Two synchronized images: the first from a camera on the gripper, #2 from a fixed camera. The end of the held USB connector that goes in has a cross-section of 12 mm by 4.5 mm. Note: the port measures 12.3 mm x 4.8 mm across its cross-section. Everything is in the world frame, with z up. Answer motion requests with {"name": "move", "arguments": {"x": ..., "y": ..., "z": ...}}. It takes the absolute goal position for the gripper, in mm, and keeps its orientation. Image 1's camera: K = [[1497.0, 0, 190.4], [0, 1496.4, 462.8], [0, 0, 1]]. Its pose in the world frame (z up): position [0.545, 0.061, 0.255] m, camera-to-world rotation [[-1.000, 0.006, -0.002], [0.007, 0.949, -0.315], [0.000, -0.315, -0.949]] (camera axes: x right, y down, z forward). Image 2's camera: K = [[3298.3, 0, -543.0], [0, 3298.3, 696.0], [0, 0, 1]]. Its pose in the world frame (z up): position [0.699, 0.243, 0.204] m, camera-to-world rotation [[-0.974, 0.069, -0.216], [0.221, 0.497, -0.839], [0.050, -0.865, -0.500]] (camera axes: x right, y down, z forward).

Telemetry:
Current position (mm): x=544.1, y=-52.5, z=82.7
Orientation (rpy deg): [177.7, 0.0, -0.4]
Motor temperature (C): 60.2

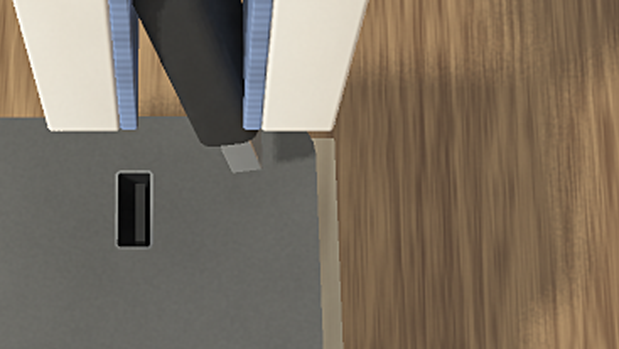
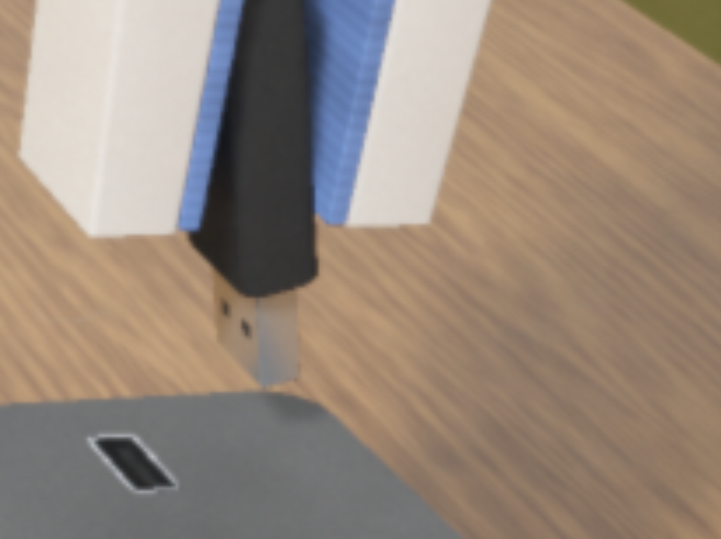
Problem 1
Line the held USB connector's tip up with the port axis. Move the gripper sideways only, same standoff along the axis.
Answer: {"name": "move", "arguments": {"x": 560.8, "y": -44.4, "z": 82.7}}
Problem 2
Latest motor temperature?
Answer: 60.2 C
